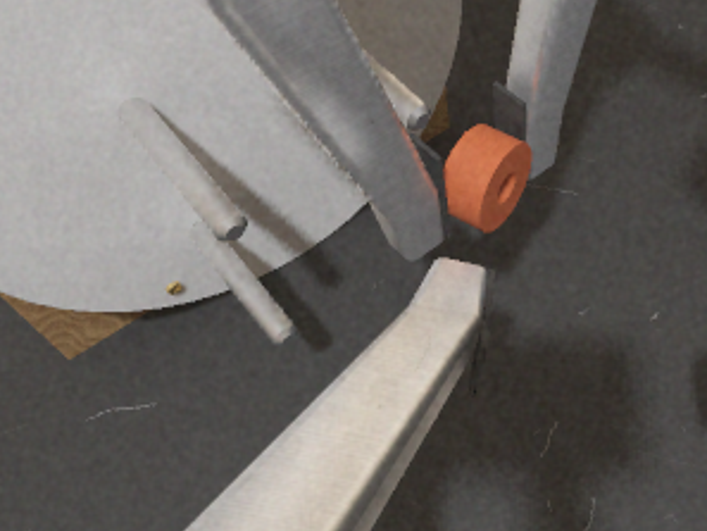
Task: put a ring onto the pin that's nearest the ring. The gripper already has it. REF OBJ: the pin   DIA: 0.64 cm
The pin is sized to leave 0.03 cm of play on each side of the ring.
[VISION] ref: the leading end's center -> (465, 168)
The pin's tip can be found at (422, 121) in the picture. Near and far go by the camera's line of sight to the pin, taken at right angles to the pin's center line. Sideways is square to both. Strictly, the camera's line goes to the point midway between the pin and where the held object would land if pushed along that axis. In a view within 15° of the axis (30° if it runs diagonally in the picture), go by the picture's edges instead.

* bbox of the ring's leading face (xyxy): [437, 123, 491, 211]
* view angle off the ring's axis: 66°
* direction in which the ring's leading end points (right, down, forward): [-0.86, -0.42, 0.30]
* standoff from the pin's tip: 14 mm
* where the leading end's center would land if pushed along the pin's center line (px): (423, 130)
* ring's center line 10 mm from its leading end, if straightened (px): (496, 197)
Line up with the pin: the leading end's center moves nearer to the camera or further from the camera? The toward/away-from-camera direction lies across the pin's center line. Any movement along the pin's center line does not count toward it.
nearer
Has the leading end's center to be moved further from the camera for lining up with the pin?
no
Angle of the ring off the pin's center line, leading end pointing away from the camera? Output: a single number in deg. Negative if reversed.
-6
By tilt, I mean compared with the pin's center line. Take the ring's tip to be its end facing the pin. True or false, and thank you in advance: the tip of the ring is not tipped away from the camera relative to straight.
True
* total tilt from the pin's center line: 16°
